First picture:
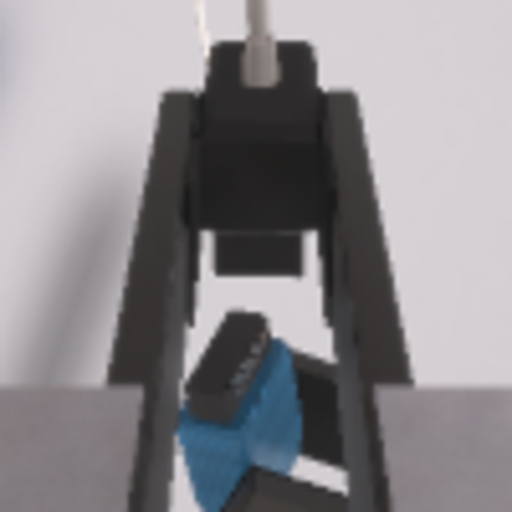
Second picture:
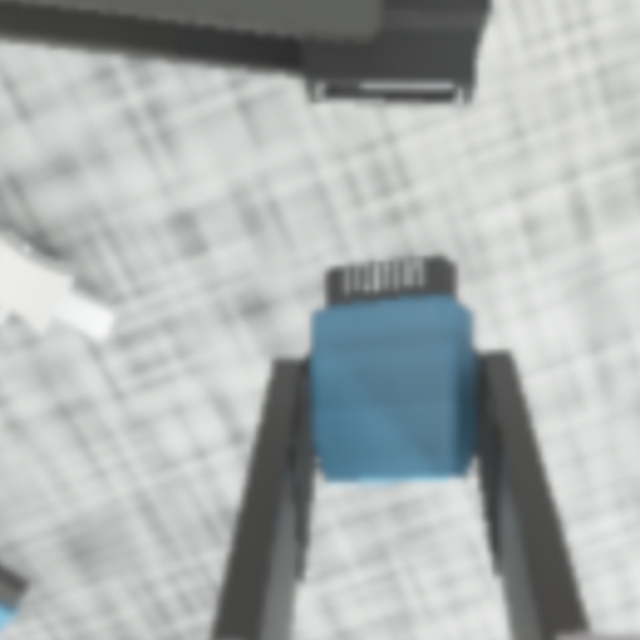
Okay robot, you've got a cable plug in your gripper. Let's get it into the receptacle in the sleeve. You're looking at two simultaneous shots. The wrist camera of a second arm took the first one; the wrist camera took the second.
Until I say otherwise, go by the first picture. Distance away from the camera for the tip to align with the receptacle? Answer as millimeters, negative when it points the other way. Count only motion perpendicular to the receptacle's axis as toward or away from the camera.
-0.4

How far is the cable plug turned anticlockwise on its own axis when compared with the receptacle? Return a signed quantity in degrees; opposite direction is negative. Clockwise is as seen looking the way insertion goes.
20.5

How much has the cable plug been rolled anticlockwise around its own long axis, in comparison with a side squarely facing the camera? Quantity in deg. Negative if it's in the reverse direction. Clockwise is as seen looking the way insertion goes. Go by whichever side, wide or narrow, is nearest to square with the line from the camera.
31.4

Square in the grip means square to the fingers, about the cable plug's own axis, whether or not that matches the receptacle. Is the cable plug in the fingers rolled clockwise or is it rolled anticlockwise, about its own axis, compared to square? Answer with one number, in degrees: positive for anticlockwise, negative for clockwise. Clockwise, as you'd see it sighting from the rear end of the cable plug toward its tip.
20.5

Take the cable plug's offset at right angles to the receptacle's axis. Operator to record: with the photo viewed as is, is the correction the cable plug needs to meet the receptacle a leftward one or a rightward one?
Rightward
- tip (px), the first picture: (226, 349)
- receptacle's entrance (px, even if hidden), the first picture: (260, 228)
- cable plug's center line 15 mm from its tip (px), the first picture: (241, 419)
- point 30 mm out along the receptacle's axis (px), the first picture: (261, 387)
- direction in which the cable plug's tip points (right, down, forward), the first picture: [-0.14, -0.83, -0.54]
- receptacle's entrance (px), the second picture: (390, 94)
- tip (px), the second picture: (390, 265)
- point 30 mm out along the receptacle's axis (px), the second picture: (388, 315)
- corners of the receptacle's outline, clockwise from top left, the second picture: (318, 86), (461, 87), (458, 102), (322, 101)
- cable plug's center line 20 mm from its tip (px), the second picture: (394, 407)
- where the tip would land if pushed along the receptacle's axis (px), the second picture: (391, 104)
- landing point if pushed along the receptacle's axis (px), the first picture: (223, 227)

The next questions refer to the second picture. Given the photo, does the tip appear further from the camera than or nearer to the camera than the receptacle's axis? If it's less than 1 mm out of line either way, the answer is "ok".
further

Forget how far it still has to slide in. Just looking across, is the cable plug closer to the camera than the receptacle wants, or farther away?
farther away
